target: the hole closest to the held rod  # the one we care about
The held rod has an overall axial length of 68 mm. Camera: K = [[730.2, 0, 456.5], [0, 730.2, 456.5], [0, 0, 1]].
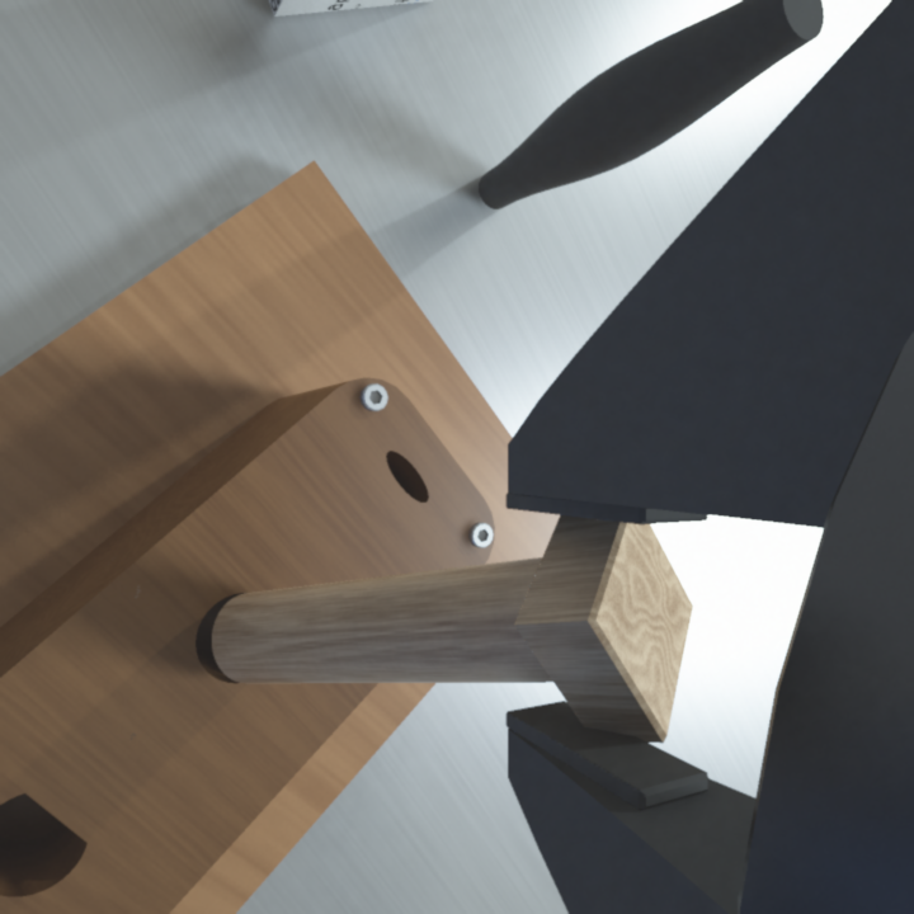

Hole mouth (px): (242, 637)
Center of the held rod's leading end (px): (250, 637)
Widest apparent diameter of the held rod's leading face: 90 px
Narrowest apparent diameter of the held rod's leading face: 73 px
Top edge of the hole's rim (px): (242, 592)
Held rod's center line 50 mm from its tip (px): (506, 621)
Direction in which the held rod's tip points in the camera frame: [-0.78, 0.19, 0.59]
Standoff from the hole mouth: 0.003 m
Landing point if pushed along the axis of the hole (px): (245, 633)
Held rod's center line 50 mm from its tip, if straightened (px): (370, 743)
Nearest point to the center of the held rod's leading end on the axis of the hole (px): (247, 642)
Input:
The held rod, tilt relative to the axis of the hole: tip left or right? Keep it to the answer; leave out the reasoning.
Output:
Left
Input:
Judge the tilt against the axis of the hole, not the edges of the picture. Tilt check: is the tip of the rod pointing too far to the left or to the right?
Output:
left
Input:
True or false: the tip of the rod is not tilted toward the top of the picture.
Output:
True
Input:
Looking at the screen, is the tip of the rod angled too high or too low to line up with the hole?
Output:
Too low
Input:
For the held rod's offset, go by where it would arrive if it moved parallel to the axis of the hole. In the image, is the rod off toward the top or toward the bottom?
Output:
Top
